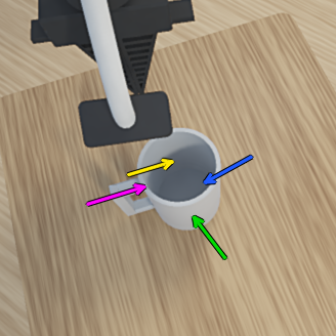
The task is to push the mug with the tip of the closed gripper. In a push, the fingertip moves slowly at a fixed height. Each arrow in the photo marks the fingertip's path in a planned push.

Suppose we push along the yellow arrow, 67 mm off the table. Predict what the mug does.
It slides, and turns clockwise by about 30° (seen from above).
